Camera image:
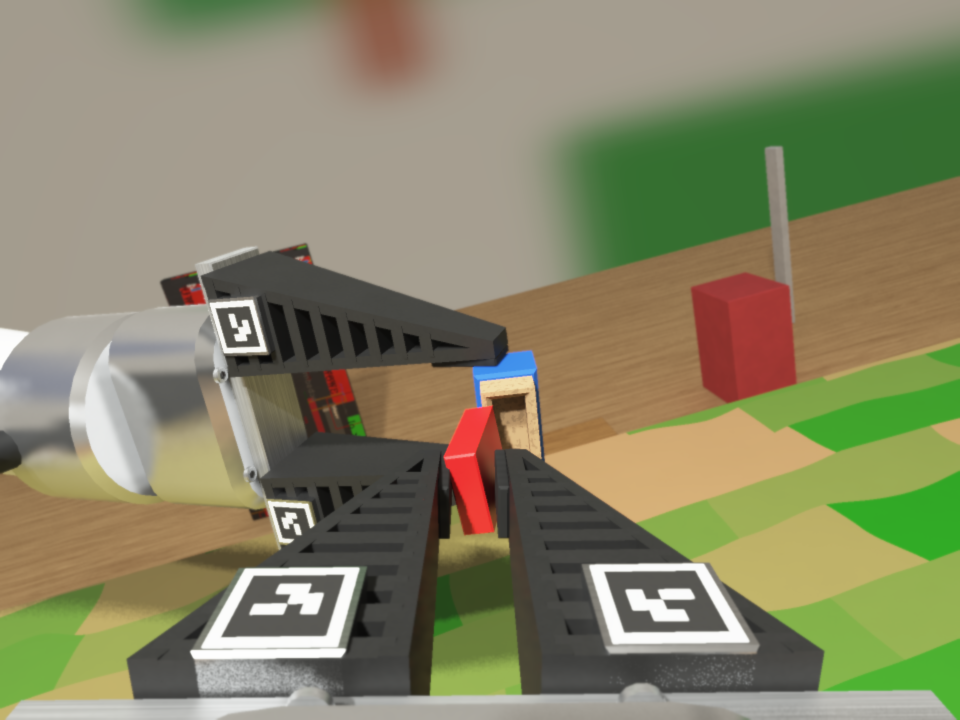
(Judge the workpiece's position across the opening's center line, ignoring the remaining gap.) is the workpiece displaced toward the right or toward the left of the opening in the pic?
toward the left
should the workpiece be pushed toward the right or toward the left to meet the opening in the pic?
toward the right
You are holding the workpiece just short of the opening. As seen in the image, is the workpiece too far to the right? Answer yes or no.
No
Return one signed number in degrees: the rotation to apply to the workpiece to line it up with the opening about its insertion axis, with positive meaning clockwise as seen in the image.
6
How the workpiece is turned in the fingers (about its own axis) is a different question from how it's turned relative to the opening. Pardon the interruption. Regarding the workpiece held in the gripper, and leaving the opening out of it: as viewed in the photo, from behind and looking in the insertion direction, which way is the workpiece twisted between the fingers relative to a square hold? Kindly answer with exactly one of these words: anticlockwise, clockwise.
anticlockwise
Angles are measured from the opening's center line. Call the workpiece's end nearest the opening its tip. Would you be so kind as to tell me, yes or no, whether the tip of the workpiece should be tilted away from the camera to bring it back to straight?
No
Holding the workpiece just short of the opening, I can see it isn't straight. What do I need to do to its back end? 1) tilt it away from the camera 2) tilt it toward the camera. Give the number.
1
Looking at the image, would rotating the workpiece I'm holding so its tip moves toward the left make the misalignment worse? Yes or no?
No
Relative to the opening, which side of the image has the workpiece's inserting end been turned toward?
Right
